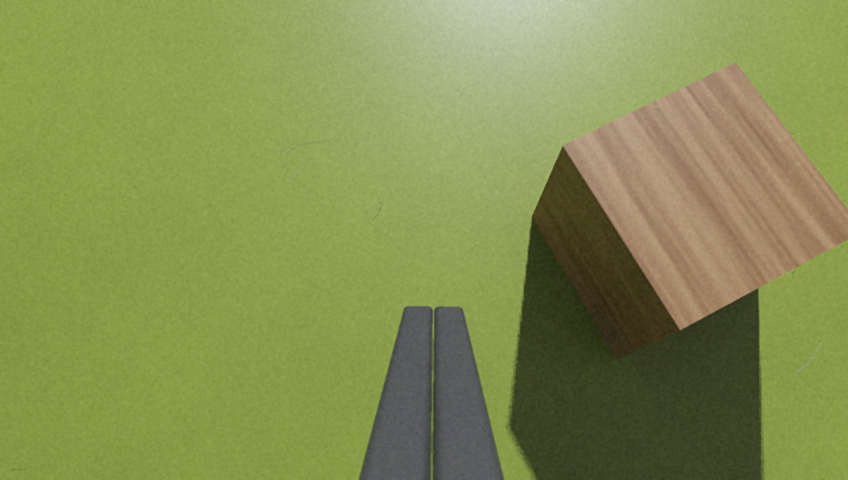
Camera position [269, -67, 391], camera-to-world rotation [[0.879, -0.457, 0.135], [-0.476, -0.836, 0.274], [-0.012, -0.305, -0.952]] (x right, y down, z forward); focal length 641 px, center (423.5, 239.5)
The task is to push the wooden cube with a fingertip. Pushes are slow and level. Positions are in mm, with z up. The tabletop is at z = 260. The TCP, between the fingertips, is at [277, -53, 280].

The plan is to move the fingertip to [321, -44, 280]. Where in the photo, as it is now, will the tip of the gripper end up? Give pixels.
[617, 186]

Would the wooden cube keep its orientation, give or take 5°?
No

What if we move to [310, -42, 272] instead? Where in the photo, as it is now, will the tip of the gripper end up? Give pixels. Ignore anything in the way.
[557, 221]

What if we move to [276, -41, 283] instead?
[398, 280]
